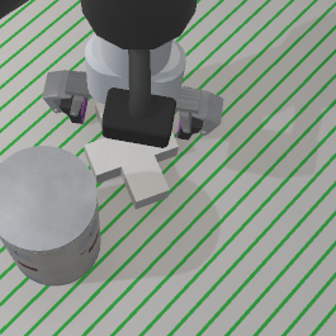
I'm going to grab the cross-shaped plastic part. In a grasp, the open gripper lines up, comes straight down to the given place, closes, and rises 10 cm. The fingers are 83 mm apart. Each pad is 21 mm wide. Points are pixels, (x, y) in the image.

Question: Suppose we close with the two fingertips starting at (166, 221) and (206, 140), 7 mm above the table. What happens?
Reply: A finger catches its edge, and pushes it aside.
